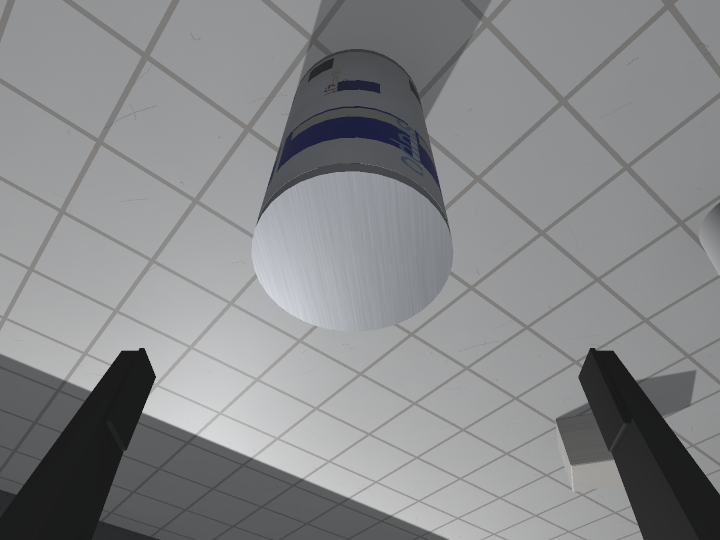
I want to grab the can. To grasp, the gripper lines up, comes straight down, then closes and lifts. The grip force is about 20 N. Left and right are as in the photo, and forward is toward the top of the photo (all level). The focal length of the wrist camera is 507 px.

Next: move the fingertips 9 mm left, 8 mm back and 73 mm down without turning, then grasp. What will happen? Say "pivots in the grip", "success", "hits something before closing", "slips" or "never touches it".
success

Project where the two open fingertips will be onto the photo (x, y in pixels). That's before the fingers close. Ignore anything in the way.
(196, 224) and (484, 223)

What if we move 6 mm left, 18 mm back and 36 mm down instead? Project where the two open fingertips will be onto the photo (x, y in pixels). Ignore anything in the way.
(184, 312) and (512, 312)

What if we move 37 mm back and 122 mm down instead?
(254, 217) and (475, 217)

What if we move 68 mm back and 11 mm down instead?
(212, 467) and (517, 468)

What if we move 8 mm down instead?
(161, 337) and (572, 337)

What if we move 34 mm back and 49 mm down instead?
(219, 319) and (511, 318)
